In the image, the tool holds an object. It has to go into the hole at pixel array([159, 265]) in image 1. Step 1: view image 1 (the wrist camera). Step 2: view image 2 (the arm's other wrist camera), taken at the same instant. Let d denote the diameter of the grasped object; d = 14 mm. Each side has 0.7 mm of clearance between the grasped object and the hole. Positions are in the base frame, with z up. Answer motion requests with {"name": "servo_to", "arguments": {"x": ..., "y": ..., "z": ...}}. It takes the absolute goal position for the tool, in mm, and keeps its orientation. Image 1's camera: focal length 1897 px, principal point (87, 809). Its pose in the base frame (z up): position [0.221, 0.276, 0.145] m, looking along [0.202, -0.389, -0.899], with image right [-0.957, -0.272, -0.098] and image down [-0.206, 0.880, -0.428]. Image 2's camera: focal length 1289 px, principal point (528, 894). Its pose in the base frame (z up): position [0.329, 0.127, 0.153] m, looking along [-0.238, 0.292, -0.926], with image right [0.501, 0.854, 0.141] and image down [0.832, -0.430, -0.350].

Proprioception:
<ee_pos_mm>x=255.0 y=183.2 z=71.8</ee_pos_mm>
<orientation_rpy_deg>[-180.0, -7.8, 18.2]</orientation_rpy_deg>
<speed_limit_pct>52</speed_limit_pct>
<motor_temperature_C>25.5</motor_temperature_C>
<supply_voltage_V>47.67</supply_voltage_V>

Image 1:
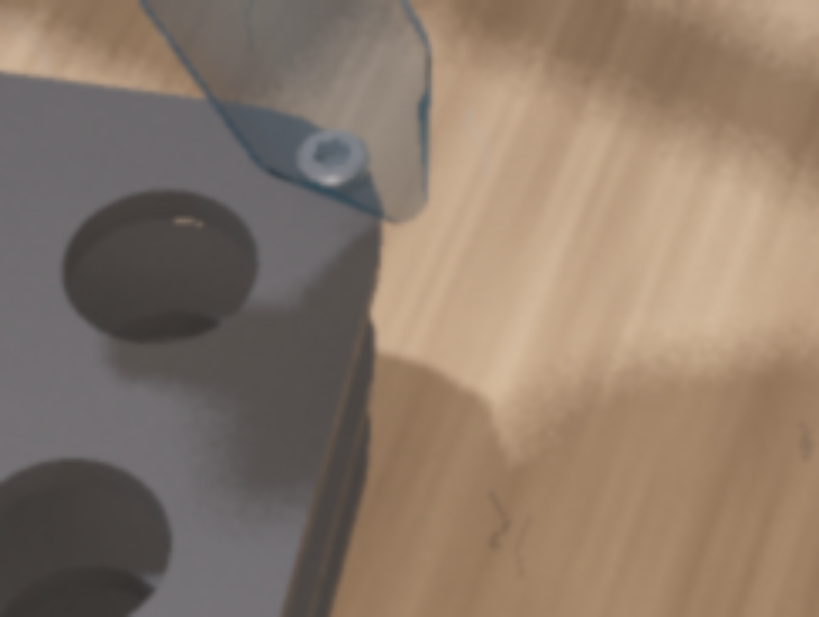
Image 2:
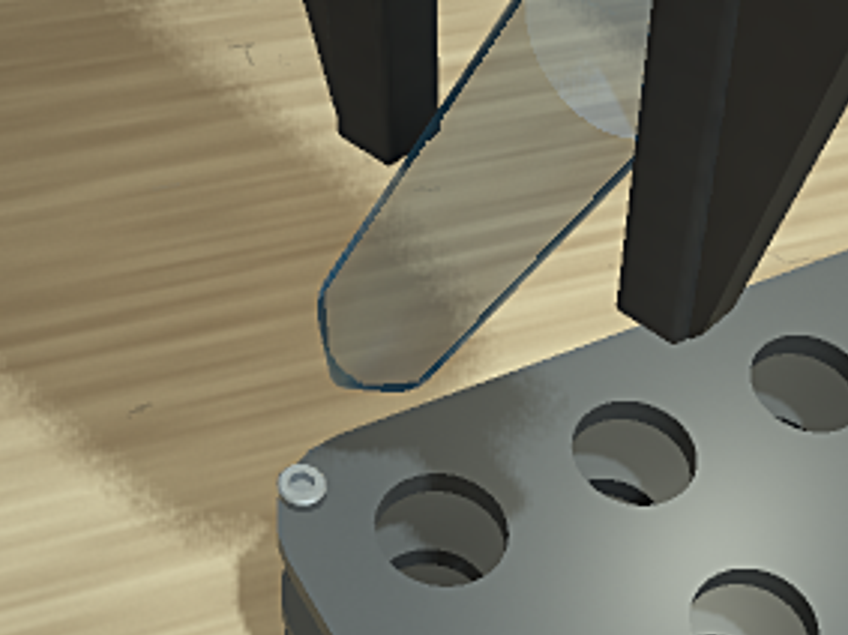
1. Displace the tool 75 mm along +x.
{"name": "servo_to", "arguments": {"x": 330.0, "y": 183.2, "z": 71.8}}
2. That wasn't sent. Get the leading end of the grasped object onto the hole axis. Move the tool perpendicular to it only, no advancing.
{"name": "servo_to", "arguments": {"x": 273.3, "y": 186.2, "z": 71.8}}
